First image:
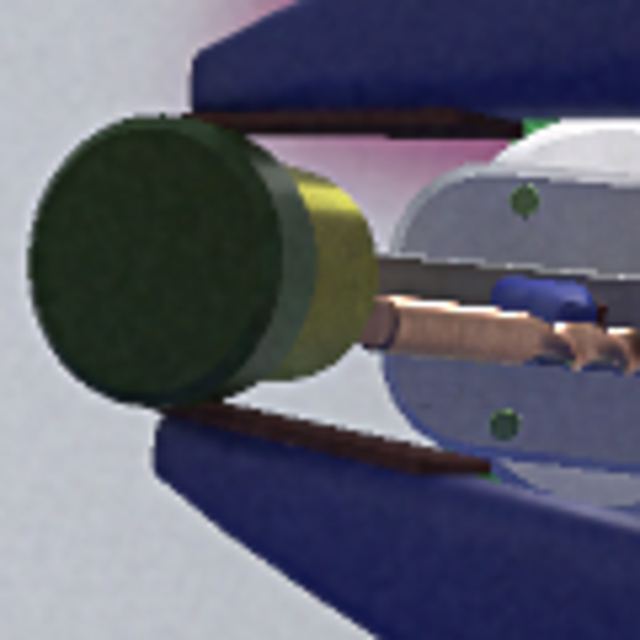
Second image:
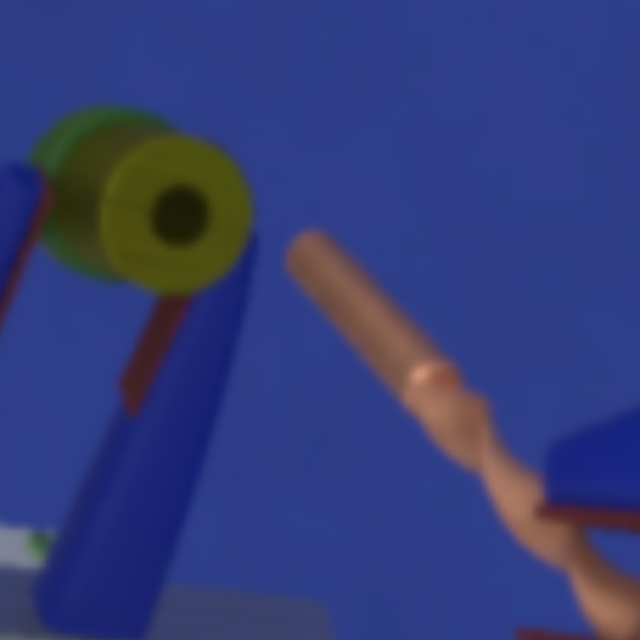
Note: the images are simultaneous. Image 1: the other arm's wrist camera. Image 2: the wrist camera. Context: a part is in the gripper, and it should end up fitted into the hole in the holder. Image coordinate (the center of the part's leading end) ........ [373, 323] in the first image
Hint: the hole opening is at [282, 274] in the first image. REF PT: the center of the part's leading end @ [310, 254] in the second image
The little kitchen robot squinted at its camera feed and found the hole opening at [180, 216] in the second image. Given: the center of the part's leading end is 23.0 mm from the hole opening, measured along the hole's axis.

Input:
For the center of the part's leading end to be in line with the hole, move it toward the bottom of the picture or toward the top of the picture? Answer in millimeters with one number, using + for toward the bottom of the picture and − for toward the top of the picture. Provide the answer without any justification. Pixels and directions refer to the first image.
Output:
-3.5
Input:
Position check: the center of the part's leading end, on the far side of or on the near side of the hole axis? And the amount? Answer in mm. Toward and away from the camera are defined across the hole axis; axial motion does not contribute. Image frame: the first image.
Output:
0.4 mm to the far side
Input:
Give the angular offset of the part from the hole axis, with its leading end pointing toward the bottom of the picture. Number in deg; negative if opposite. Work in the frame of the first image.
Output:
-1.4
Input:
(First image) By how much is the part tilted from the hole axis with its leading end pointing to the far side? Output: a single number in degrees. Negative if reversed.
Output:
+15.3
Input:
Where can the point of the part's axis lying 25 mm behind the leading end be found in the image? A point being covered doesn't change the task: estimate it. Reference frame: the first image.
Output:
[509, 338]
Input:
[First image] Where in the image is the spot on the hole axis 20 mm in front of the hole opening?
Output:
[368, 284]
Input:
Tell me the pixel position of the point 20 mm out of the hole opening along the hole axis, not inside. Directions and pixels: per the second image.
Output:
[262, 245]
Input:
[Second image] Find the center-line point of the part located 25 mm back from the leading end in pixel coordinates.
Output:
[427, 382]
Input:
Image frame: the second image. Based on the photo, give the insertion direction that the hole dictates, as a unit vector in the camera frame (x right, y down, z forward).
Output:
[-0.32, -0.33, 0.89]
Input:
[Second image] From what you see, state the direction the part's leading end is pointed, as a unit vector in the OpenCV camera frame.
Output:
[-0.27, -0.56, 0.78]
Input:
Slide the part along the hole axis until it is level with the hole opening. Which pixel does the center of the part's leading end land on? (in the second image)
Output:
[211, 219]
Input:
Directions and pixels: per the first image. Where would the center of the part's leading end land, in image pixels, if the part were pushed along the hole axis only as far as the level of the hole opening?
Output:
[274, 318]
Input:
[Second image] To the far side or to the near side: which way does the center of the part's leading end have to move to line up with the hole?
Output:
near side
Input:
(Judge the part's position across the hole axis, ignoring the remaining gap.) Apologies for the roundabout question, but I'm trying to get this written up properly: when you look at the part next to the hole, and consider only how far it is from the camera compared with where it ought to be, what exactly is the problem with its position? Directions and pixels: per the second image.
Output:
It's too far from the camera
